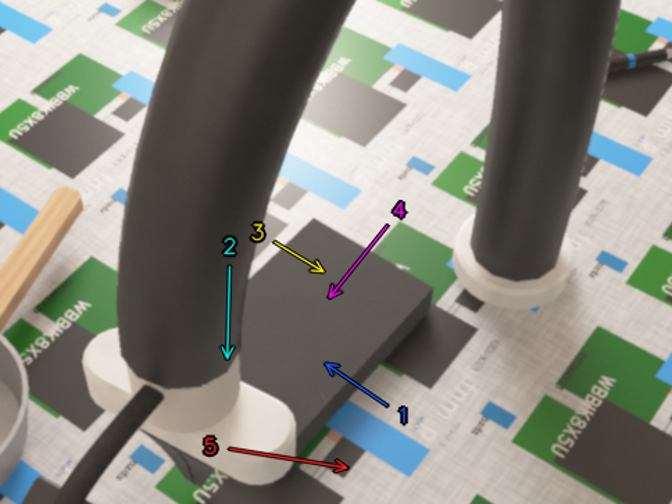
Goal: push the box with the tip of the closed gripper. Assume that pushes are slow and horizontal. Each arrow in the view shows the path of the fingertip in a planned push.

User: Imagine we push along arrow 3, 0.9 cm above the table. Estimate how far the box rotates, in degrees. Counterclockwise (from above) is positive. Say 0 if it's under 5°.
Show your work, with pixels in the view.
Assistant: The push goes from (274, 241) to (323, 271).
In the view, it goes mostly right.
The center of mass is at (298, 336).
The push's line passes above the center of mass.
Pushing right, above the center of mass, turns it clockwise.
Answer: -18
